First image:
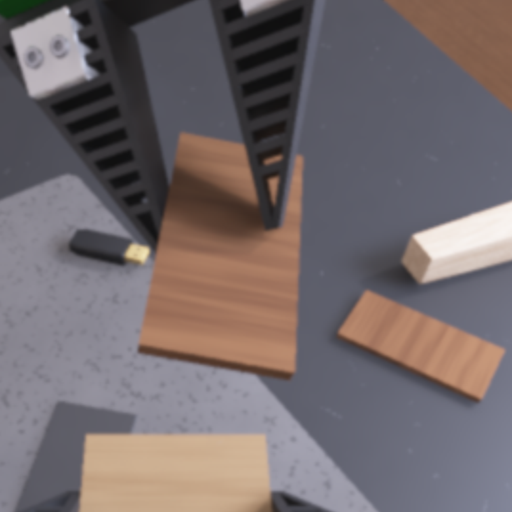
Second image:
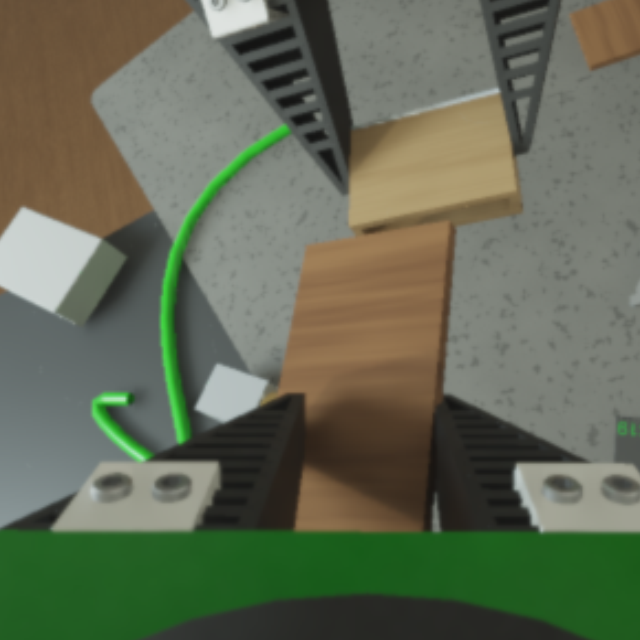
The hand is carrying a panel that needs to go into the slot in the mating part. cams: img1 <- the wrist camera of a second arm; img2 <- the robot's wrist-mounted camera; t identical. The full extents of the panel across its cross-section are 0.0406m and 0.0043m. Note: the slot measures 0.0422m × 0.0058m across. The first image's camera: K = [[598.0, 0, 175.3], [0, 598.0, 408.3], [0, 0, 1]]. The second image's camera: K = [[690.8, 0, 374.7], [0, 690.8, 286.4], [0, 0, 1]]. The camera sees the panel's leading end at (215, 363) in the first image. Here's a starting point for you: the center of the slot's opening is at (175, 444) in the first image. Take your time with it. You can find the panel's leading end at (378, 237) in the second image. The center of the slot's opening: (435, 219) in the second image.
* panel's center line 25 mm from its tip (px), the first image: (224, 289)
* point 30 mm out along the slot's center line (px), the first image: (175, 353)
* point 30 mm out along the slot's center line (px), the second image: (440, 316)
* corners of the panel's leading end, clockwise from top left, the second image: (306, 244), (449, 219), (456, 229), (314, 252)
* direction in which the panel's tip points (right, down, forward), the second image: [0.12, -0.89, 0.45]
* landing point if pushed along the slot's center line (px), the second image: (377, 191)
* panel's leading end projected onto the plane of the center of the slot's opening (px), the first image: (217, 411)

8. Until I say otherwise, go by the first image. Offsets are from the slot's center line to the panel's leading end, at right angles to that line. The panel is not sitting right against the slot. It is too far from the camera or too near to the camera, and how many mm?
Too near to the camera, by 17.4 mm.

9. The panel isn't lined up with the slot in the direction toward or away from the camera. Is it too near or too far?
Too near

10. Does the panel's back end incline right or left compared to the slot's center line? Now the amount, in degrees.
7° right

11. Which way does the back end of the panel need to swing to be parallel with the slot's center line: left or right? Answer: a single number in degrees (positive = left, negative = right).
7

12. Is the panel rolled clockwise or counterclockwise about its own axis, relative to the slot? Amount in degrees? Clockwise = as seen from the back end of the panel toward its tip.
7° counterclockwise

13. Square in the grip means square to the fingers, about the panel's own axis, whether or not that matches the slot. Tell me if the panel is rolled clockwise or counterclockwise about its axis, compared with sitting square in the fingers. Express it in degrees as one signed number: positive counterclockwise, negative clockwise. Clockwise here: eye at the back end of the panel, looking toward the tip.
29

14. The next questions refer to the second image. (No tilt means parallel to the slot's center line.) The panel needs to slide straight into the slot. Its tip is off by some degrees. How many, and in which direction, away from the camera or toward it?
2 degrees, toward the camera.

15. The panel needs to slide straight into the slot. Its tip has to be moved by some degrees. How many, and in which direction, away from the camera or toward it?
2 degrees, away from the camera.
